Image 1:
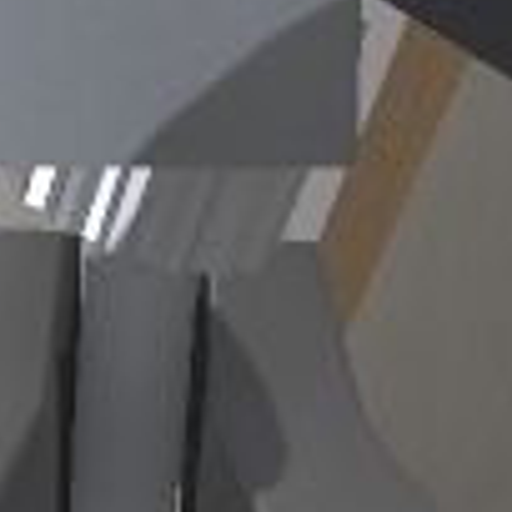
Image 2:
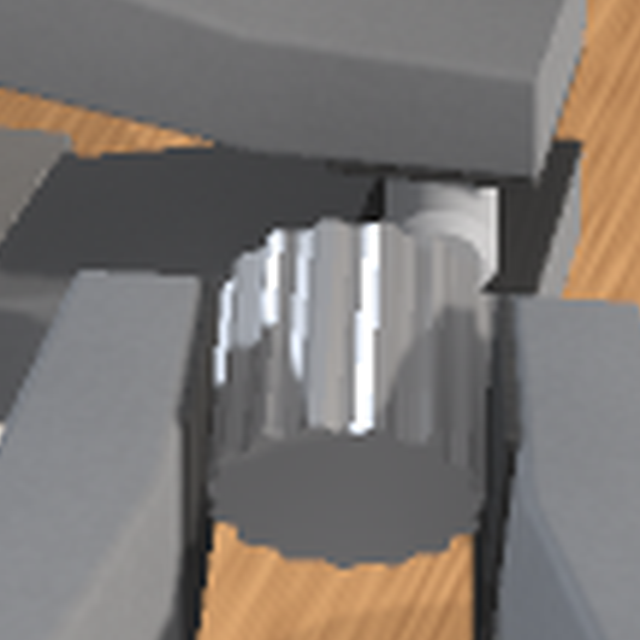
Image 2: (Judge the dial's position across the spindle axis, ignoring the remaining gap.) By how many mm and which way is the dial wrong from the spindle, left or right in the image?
5.8 mm left
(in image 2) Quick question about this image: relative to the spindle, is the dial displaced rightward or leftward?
It's displaced leftward.
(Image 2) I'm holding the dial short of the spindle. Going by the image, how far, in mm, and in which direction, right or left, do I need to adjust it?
5.8 mm, right
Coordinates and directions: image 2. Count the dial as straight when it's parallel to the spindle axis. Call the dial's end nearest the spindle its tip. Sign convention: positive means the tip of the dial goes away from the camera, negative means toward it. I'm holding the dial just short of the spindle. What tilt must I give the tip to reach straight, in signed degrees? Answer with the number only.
15
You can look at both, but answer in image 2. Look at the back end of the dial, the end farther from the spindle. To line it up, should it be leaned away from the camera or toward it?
Toward it
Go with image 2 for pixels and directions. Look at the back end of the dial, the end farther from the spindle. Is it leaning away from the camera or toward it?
Away
